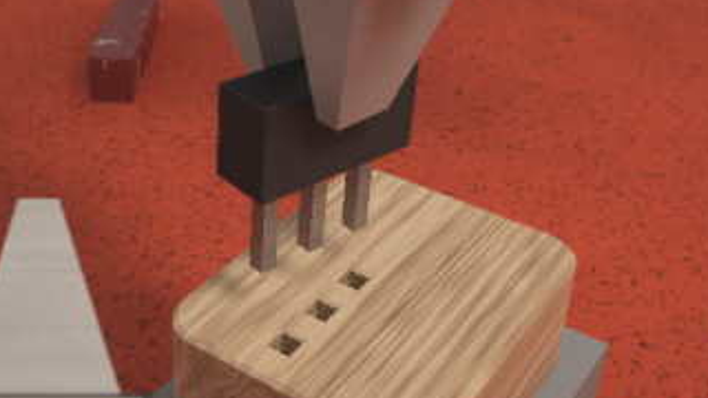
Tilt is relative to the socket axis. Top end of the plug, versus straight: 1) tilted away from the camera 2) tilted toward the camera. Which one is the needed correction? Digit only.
2
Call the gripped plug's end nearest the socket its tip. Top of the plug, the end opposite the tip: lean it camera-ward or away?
Camera-ward
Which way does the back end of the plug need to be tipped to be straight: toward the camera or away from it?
The back end needs to be tipped toward the camera.
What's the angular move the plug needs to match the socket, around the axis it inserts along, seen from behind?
15 degrees counterclockwise
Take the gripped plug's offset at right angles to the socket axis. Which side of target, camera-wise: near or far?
Far.
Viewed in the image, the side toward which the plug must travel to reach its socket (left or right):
Right
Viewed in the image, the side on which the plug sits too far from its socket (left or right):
Left
